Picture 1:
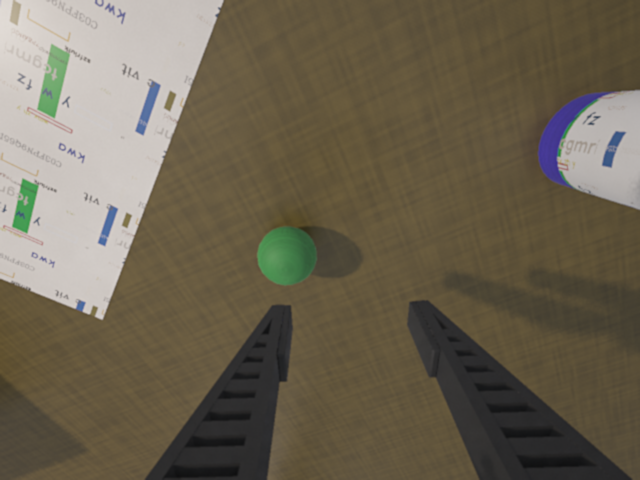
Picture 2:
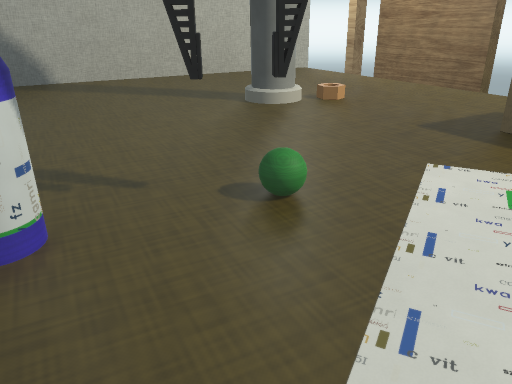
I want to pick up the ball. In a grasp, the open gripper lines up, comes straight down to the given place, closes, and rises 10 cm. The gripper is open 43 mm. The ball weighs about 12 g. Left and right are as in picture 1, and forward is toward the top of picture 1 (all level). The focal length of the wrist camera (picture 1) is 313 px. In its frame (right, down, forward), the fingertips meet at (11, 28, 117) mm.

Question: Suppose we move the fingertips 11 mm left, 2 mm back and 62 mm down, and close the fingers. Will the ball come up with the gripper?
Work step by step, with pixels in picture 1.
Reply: Open fingertips: (281, 251) and (358, 249)
Their height above the table: 19 mm
Way in: a finger hits the ball at (278, 268).
Answer: No

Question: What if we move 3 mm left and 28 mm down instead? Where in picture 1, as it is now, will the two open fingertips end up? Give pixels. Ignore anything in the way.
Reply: (289, 278) and (384, 275)

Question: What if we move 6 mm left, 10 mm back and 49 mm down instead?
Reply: (288, 274) and (370, 272)
